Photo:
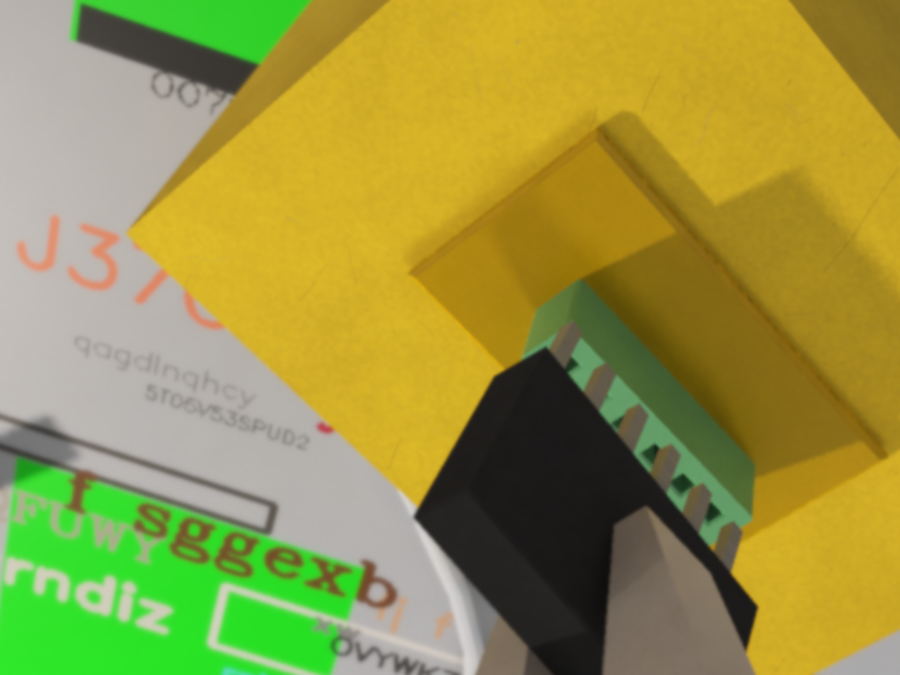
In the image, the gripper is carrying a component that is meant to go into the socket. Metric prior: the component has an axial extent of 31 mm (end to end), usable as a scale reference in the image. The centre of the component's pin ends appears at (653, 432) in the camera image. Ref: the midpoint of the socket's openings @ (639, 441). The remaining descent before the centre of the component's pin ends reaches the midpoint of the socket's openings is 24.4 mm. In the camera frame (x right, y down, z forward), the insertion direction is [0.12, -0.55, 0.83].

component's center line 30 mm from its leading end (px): (568, 645)
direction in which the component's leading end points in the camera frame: [0.25, -0.54, 0.80]
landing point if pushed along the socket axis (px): (674, 302)
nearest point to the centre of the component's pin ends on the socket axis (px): (616, 579)

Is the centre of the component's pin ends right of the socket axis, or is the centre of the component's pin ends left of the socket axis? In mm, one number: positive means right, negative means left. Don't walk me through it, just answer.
1

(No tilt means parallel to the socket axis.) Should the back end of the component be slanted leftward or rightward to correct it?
It should be slanted rightward.

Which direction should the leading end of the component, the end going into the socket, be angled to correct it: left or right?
left

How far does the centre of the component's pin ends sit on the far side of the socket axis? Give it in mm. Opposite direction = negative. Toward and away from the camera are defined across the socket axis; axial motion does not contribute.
-18

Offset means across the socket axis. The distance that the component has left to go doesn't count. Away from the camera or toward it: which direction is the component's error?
Toward the camera.

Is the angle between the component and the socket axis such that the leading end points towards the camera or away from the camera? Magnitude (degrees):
towards, 1°

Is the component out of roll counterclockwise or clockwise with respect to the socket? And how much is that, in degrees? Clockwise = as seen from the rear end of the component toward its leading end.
clockwise, 3°
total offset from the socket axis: 19 mm
